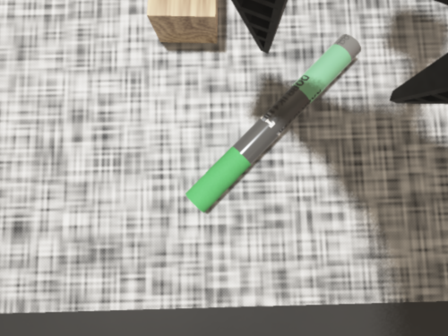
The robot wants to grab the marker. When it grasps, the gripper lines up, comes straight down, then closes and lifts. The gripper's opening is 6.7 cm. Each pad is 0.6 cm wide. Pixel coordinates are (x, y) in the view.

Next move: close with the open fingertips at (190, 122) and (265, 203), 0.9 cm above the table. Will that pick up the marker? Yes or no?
Yes
